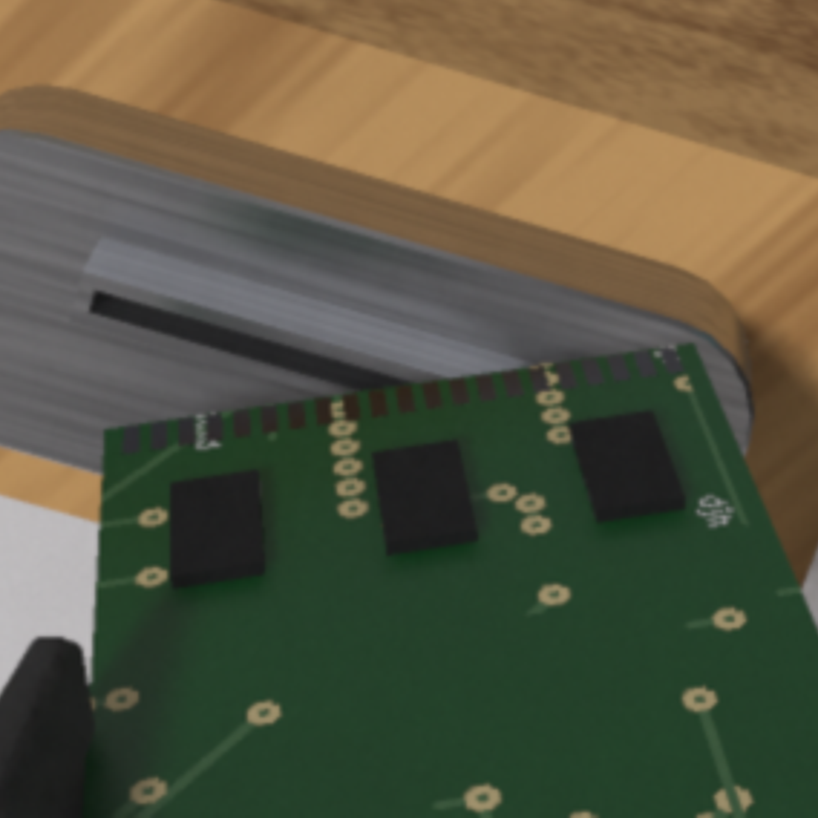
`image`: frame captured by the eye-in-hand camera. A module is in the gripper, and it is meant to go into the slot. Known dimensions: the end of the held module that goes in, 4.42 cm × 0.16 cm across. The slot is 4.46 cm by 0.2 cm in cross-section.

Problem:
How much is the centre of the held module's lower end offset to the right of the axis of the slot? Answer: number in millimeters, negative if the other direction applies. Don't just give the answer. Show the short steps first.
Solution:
Leading end at (404, 392), slot at (369, 381)
Gap along the axis ≈ 5.6 mm
Pushed straight in, it lands at (412, 357)
Its miss has a component of 35.9 px right
Scale that way ≈ 12.96 px/mm
Offset = 35.9 / 12.96 = 2.8 mm
Final answer: 2.8
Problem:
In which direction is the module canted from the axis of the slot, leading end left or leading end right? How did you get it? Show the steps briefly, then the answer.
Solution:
Leading end at (404, 392)
30 mm back along its center line: (451, 646)
If it were straight, that would be at (354, 632)
The difference has a component of 97.3 px right
At about 16.16 px/mm, that's 97.3 / 16.16 = 6.0 mm
Its rear end leans asin(6.0 / 30) = 12° that way, so its leading end points left
Final answer: Left
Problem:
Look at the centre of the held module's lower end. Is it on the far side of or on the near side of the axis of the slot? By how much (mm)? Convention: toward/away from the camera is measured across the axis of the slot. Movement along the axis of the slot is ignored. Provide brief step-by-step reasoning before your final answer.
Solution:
Leading end at (404, 392), slot at (369, 381)
Gap along the axis ≈ 5.6 mm
Pushed straight in, it lands at (412, 357)
Its miss has a component of 33.0 px to the near side
Scale that way ≈ 11.55 px/mm
Offset = 33.0 / 11.55 = 2.9 mm
Final answer: 2.9 mm to the near side
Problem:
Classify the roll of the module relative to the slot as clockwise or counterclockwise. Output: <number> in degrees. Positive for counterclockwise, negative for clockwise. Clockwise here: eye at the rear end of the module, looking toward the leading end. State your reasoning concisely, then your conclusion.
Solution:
Across its leading end, its midline runs from (110, 436) to (690, 350)
Matched to the slot, that would run from (115, 340) to (676, 442)
So it's rolled about 21° counterclockwise
Final answer: 21
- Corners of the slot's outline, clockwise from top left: (94, 289), (649, 450), (641, 472), (88, 312)
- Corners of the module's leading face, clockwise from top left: (108, 426), (689, 341), (690, 360), (111, 445)
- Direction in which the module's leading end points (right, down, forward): [-0.15, -0.34, 0.93]
